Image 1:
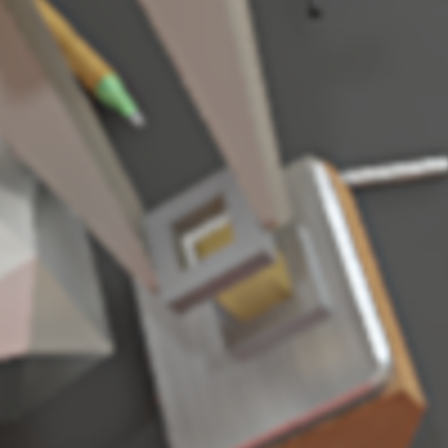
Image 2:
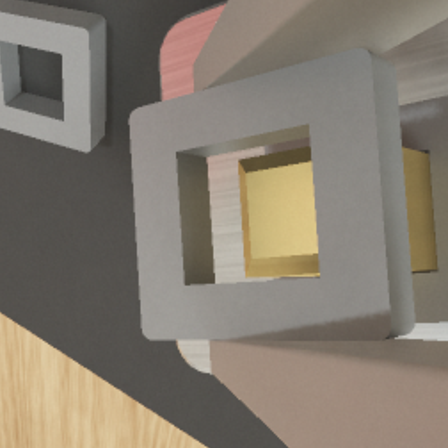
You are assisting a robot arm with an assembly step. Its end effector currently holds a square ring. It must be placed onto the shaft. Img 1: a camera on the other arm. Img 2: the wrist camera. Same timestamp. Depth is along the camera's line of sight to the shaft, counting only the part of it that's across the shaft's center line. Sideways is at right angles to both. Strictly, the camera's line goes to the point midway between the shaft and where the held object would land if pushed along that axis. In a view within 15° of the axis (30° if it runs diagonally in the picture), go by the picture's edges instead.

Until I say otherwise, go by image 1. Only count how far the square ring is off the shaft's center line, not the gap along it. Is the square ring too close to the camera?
Yes.

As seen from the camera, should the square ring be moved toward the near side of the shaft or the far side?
far

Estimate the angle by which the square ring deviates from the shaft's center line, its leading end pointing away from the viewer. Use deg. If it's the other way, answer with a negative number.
-1.2
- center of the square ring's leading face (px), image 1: [215, 246]
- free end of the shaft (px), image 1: [218, 246]
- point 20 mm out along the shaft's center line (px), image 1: [170, 202]
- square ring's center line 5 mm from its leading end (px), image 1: [204, 235]
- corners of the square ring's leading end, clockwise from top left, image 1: [157, 231], [253, 175], [279, 262], [177, 318]
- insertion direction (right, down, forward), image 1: [0.56, 0.34, 0.76]
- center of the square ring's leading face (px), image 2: [272, 212]
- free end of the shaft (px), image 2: [290, 210]
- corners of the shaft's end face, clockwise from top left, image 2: [245, 173], [332, 157], [339, 251], [251, 258]
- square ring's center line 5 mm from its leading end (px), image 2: [248, 210]
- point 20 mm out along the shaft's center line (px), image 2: [179, 200]
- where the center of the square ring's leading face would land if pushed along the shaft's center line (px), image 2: [280, 213]
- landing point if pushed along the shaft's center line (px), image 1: [219, 250]

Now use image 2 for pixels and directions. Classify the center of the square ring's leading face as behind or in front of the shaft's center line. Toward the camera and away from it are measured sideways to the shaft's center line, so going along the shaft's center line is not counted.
behind

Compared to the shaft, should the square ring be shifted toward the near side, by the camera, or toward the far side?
Toward the near side, 1.0 mm.

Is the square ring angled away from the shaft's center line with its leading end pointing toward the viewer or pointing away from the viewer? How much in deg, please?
away, 1.5 degrees
